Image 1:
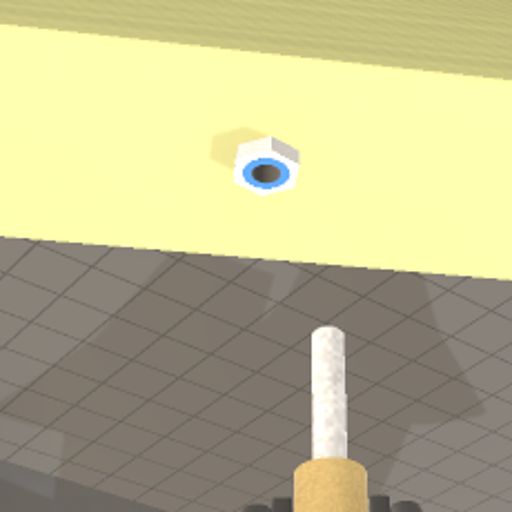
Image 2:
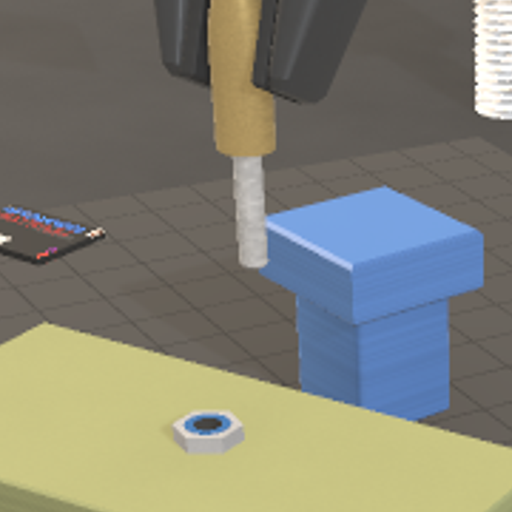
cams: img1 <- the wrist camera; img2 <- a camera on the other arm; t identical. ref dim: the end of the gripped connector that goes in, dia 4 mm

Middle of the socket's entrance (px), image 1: (266, 173)
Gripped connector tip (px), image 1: (327, 331)
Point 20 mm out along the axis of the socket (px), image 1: (261, 292)
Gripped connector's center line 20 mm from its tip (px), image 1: (330, 492)
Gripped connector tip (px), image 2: (254, 265)
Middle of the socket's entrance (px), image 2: (207, 424)
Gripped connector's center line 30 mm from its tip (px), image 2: (240, 63)
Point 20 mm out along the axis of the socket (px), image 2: (197, 303)
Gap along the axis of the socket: 2.67 cm
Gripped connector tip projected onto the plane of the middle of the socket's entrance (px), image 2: (265, 429)
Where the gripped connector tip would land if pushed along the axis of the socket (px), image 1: (325, 165)

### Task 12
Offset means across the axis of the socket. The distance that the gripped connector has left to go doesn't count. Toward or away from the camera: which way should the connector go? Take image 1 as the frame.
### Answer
Away from the camera

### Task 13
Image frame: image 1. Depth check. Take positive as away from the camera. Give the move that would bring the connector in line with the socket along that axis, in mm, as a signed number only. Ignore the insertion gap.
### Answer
+1.8

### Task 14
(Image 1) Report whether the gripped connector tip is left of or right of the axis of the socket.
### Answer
Right

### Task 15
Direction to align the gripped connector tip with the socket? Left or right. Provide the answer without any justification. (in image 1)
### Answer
Left
